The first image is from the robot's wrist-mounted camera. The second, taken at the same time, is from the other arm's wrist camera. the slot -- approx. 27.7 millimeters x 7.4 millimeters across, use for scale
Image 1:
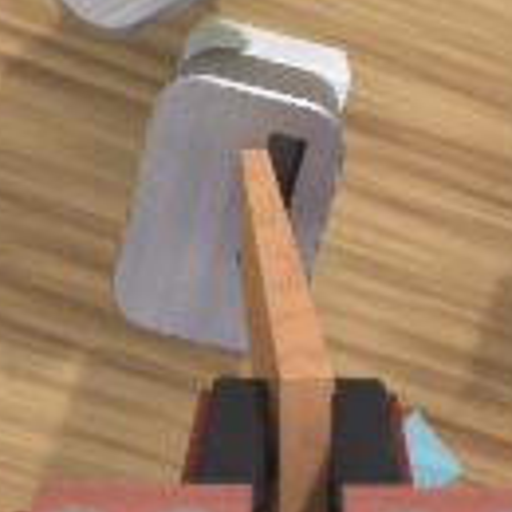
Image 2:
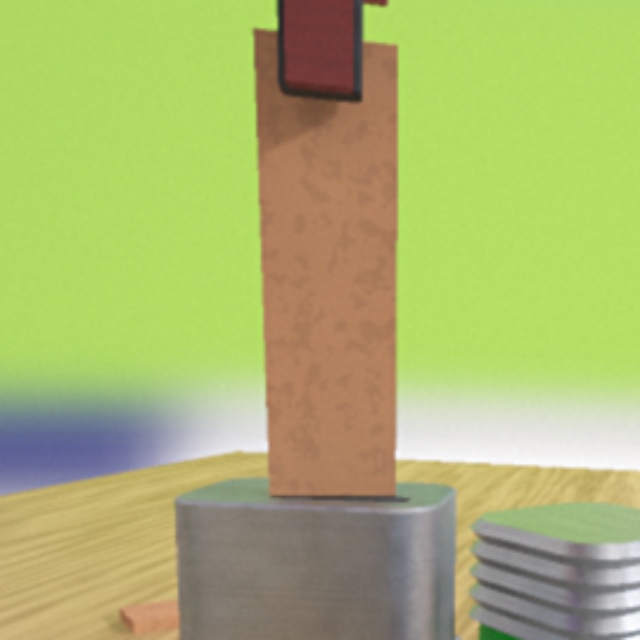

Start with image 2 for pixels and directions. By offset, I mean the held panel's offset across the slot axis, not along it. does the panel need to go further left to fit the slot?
no

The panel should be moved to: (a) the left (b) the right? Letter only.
b

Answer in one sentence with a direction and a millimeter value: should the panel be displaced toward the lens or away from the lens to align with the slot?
It should be displaced 3.6 mm toward the lens.

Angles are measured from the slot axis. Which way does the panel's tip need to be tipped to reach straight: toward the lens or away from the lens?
Toward the lens, by 7°.
